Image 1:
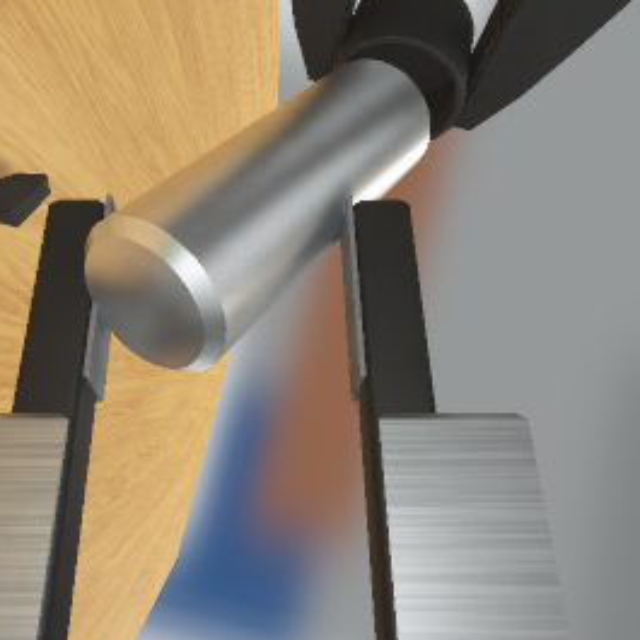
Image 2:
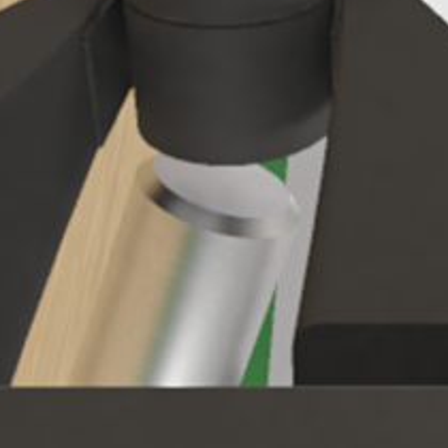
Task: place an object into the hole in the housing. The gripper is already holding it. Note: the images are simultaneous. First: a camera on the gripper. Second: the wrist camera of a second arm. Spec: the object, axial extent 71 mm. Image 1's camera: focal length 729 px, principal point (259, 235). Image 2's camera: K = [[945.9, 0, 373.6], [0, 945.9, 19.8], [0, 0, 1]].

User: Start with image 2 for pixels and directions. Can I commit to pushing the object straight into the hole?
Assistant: No. Swing the object's tail end 21 degrees right and 6 degrees away from the camera, pivoting on its tip. Move the object 2.8 mm right and 0.8 mm away from the camera. Then slide it straight in.
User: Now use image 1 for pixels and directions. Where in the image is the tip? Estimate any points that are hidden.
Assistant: (376, 116)
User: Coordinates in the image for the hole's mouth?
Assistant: (394, 96)
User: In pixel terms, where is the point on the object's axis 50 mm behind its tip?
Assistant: (234, 231)
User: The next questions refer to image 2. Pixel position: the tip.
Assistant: (223, 180)
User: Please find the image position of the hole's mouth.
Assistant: (239, 115)
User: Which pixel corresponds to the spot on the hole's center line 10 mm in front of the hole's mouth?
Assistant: (242, 177)
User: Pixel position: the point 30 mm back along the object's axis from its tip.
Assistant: (163, 356)
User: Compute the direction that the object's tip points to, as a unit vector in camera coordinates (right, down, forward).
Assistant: [0.34, -0.92, -0.21]
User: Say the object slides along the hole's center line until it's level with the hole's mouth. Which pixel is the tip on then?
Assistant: (219, 120)
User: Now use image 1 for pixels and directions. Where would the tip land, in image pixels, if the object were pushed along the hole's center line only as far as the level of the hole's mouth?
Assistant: (384, 87)
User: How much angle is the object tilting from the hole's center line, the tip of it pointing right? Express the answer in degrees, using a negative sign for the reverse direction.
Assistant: 18
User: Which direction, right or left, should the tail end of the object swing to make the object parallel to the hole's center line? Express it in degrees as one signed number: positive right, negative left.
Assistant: 18
